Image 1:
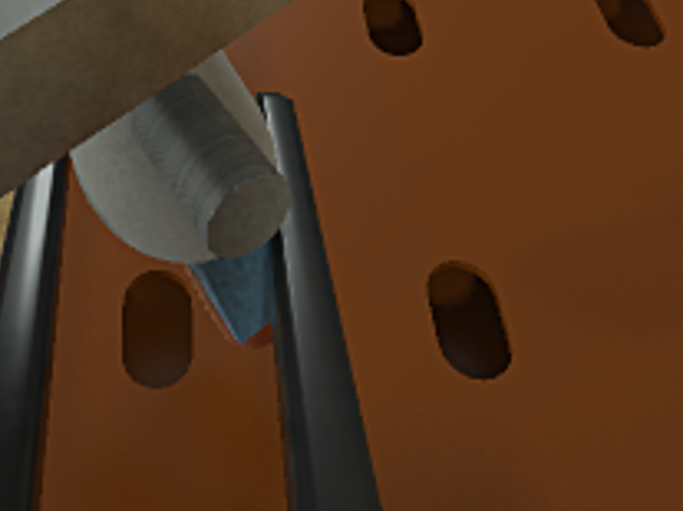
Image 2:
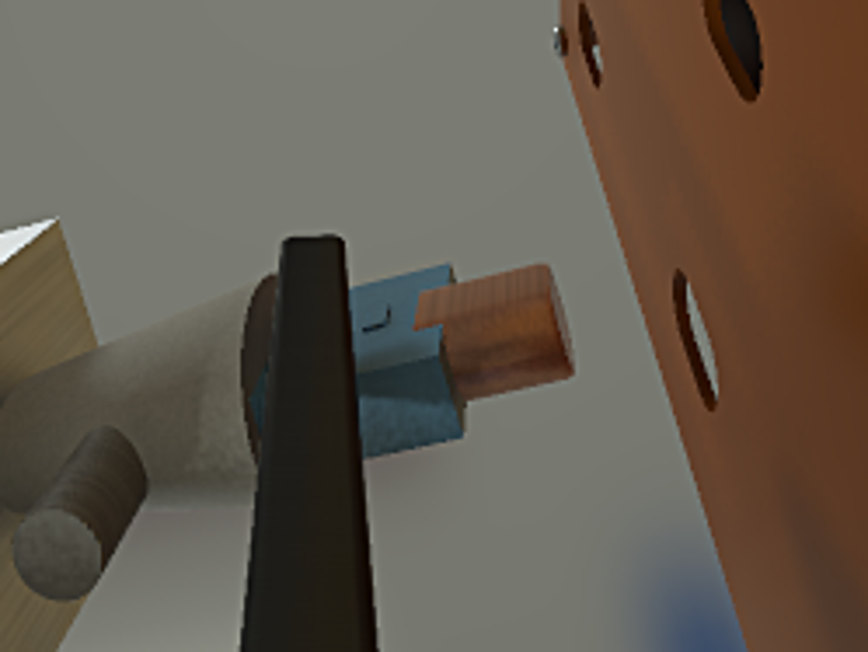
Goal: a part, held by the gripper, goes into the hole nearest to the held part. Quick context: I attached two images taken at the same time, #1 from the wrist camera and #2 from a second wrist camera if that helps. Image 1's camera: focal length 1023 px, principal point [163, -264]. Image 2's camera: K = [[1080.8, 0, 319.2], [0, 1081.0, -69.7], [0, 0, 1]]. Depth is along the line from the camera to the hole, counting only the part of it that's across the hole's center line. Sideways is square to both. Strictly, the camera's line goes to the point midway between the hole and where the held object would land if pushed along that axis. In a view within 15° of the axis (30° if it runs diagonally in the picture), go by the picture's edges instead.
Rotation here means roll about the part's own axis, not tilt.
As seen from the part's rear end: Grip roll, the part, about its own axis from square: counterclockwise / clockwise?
counterclockwise

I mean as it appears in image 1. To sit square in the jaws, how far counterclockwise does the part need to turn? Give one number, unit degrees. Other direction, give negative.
-29

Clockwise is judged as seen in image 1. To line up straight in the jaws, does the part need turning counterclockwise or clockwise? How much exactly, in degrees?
clockwise, 29 degrees

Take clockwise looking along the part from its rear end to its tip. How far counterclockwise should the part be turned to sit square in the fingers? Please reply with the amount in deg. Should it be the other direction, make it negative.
-29
